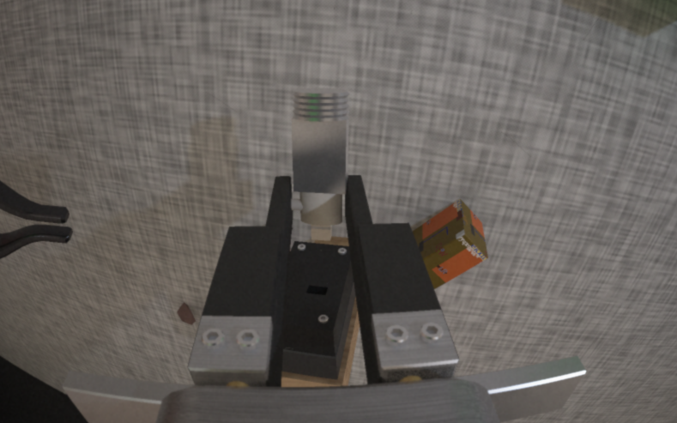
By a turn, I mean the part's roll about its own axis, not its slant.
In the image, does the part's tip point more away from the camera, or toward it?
away
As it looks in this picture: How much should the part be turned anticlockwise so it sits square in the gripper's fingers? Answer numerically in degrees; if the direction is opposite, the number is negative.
10
